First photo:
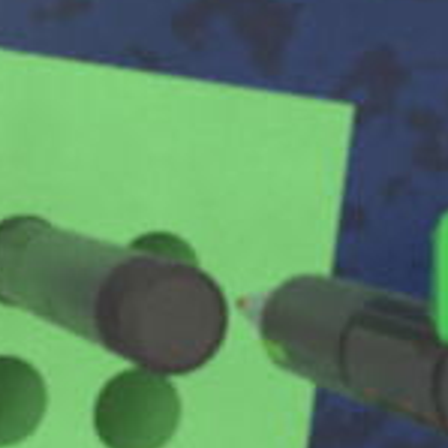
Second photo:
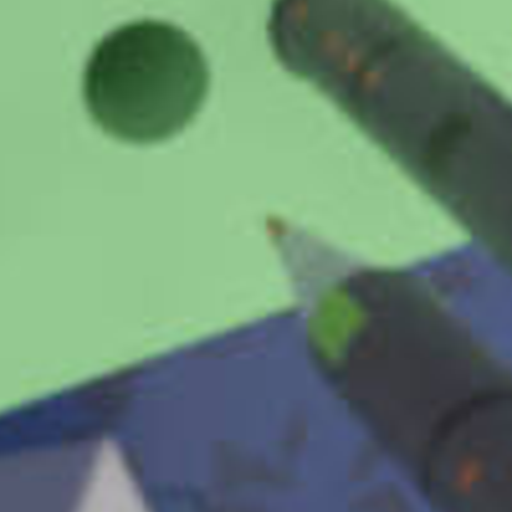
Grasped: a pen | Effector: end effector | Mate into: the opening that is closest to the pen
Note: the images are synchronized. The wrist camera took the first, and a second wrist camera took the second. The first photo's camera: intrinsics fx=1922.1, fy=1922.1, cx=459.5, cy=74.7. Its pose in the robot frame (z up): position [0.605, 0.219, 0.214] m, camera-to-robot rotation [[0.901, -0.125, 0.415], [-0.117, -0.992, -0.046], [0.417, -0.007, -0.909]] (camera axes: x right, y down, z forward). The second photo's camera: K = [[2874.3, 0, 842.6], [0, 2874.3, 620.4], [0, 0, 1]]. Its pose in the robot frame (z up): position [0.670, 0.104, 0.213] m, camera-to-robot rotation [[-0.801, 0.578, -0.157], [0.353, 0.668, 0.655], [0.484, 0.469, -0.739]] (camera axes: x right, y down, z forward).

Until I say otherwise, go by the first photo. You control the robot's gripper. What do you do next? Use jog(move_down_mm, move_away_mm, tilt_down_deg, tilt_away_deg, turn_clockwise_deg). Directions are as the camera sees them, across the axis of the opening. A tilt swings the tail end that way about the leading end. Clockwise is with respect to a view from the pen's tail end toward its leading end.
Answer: jog(0.0, -0.1, 0, 0, 0)
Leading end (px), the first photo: (239, 302)
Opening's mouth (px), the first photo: (157, 276)
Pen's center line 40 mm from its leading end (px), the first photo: (417, 359)
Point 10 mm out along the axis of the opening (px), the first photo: (185, 285)
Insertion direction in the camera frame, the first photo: [-0.42, 0.01, 0.91]
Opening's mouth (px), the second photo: (145, 82)
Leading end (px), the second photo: (270, 220)
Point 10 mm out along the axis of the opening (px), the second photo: (191, 131)
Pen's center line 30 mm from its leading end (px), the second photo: (454, 418)
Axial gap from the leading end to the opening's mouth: 2.62 cm
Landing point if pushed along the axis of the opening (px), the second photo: (143, 82)
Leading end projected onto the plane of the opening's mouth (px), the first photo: (158, 276)
